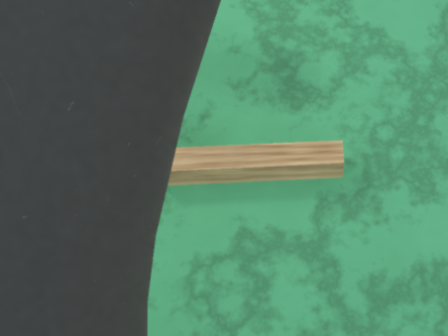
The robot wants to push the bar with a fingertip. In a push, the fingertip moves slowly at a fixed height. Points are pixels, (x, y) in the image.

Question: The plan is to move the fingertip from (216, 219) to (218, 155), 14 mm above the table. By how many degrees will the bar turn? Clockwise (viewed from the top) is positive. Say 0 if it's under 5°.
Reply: 22
